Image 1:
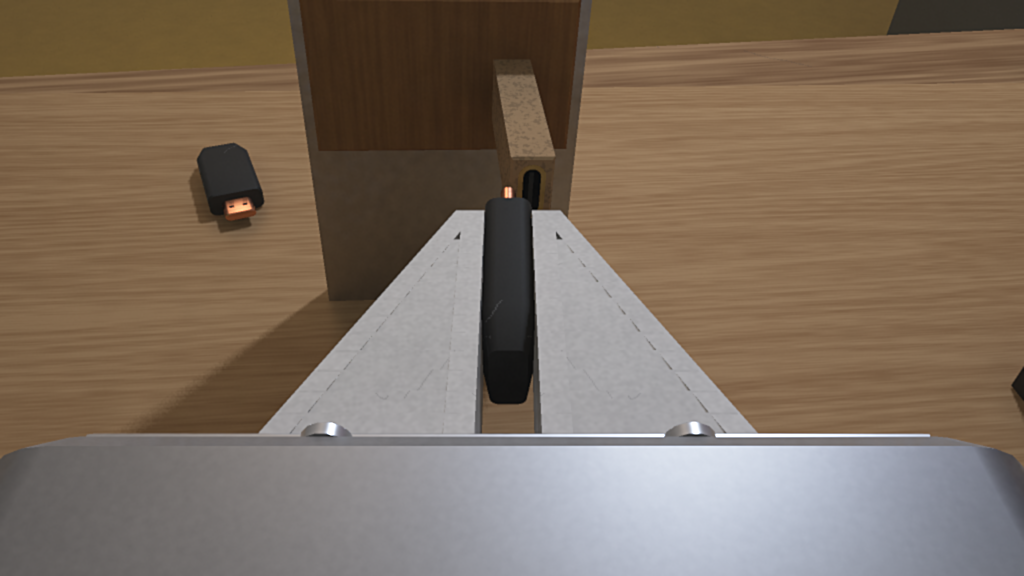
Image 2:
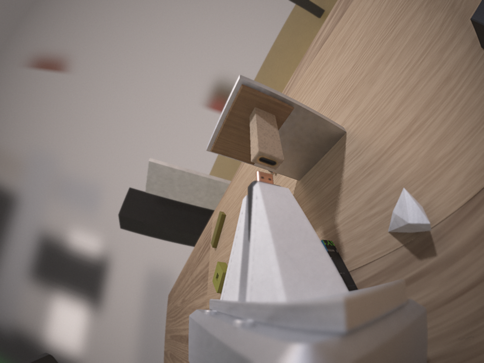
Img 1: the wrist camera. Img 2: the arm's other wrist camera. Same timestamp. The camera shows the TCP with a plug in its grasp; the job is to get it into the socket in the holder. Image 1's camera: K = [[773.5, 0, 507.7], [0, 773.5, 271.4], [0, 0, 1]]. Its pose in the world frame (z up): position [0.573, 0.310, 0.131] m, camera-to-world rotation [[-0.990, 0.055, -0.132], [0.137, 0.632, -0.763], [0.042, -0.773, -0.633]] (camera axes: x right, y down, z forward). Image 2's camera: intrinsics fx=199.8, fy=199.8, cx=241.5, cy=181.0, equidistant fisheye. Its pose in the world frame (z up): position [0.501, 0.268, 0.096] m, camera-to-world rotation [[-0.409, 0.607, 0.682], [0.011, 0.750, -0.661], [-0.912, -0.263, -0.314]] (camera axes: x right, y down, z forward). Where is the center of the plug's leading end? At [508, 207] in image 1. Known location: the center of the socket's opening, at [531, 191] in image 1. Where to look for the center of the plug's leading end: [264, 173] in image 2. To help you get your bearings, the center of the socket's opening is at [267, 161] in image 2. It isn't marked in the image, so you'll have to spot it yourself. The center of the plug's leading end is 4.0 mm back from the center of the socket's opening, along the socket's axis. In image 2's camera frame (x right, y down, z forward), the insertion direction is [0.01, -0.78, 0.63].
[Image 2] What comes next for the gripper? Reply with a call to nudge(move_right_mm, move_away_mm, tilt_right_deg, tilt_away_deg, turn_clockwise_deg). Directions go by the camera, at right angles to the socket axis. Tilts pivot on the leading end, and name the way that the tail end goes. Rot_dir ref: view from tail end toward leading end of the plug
nudge(2.1, -3.7, 0, -6, 3)
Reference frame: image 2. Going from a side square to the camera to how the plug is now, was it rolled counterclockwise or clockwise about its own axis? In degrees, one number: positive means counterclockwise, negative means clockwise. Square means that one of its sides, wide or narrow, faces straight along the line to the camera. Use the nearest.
-29
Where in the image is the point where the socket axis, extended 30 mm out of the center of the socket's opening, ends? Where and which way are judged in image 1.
[555, 310]
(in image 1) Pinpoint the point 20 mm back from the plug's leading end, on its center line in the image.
[508, 290]
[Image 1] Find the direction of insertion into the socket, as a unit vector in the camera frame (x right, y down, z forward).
[-0.09, -0.63, 0.77]
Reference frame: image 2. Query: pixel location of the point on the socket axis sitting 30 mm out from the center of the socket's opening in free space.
[273, 221]
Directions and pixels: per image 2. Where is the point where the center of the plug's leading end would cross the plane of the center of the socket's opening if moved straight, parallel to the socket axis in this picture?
[263, 167]
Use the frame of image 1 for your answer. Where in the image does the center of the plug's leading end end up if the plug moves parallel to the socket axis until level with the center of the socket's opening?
[506, 193]
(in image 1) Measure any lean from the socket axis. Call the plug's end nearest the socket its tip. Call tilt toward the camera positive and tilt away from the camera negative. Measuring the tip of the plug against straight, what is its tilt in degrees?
+2°
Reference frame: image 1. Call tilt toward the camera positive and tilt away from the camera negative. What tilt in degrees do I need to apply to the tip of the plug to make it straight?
-2°
